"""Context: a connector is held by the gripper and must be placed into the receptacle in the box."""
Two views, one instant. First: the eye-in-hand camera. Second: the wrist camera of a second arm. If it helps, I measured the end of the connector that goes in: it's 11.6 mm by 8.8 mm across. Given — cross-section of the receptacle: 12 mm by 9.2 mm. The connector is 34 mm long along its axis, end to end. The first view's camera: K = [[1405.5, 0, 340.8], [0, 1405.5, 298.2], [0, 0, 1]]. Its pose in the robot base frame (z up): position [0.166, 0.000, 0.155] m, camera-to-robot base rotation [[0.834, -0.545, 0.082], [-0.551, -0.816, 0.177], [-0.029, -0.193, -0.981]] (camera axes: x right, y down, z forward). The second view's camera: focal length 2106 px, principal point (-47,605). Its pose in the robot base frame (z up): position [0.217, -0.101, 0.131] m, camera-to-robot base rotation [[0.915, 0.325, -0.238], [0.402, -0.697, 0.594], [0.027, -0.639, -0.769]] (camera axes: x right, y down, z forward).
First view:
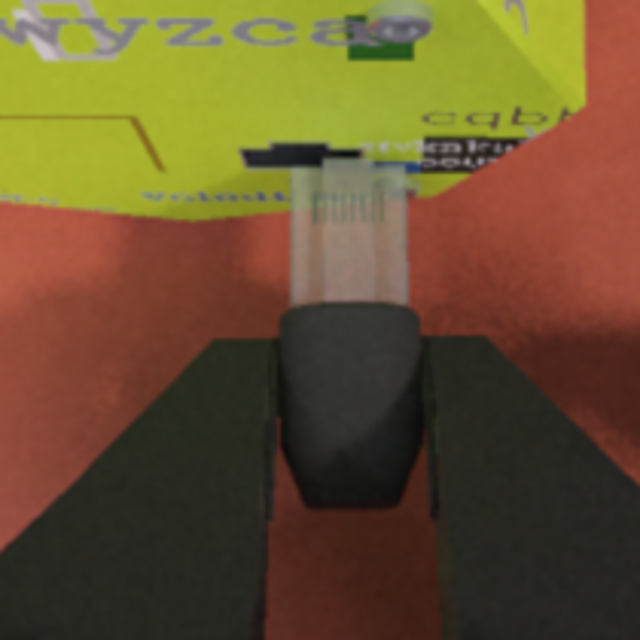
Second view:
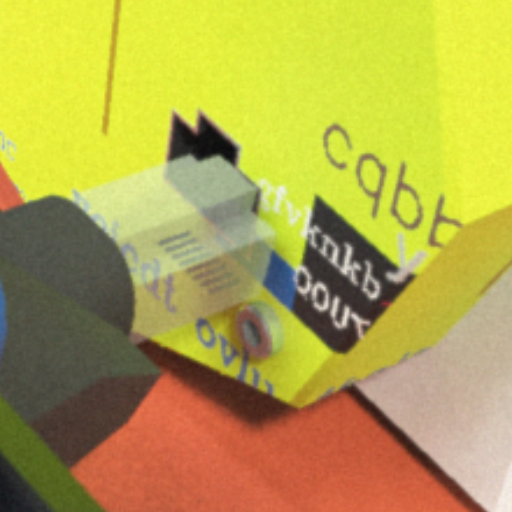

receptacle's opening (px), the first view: (302,158)
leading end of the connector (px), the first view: (348,176)
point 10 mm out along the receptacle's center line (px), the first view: (300,252)
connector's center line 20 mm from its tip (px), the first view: (350,365)
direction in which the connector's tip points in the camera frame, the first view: [-0.01, -0.96, 0.27]
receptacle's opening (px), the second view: (211,184)
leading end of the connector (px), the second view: (227,224)
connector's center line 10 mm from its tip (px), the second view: (133,258)
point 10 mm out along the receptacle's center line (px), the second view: (115,222)
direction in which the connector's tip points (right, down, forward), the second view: [0.83, -0.36, 0.43]
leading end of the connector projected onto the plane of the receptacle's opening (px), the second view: (244,217)
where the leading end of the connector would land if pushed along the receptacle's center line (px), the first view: (348,159)
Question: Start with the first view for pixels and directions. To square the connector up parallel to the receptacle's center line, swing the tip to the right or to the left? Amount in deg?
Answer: 1 deg right
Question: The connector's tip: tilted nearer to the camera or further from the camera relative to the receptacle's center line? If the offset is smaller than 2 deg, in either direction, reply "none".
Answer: further
